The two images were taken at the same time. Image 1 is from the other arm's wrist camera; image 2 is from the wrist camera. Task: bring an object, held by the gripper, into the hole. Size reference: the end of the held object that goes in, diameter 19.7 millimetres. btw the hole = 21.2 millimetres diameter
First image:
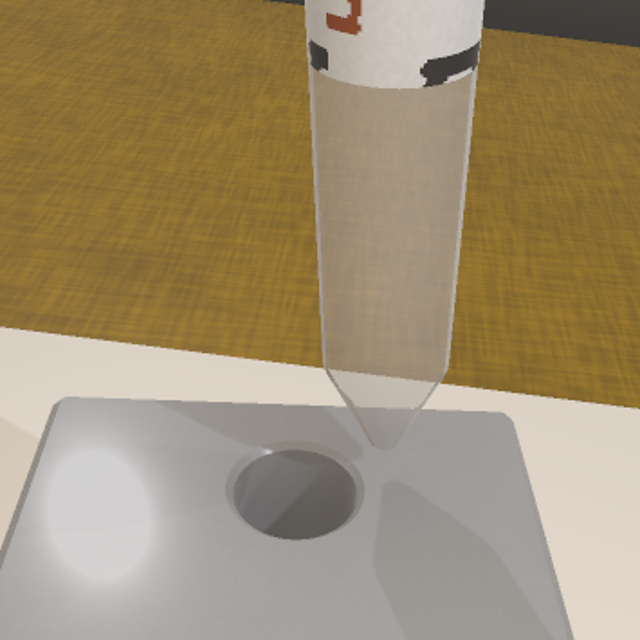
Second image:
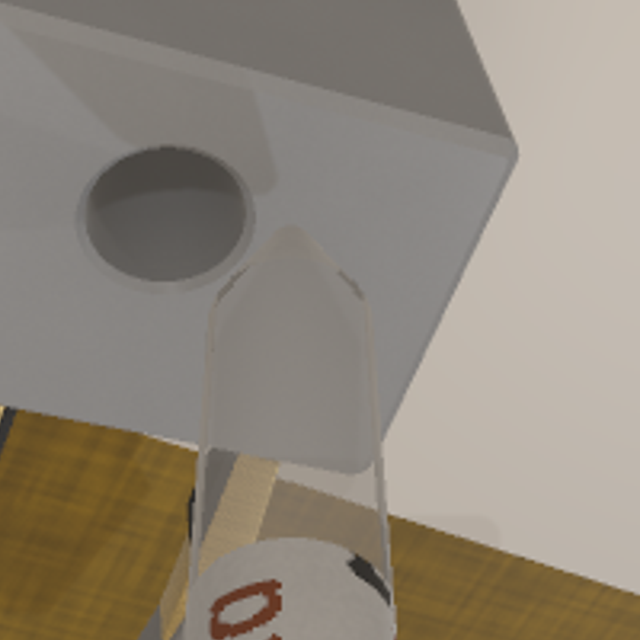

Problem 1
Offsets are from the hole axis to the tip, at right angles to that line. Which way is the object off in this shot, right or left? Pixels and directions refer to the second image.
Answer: It's off to the right.
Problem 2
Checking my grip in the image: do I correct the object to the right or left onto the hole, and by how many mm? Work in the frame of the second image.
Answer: Left, 16 mm
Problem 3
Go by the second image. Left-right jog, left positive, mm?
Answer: 16 mm
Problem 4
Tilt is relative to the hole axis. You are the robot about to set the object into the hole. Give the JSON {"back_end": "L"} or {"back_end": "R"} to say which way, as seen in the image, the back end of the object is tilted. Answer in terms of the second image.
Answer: {"back_end": "L"}
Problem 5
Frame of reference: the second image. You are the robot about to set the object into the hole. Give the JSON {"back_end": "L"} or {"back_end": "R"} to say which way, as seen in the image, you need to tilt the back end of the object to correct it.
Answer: {"back_end": "R"}
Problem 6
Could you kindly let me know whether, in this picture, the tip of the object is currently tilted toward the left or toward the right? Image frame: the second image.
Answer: The tip is tilted toward the right.
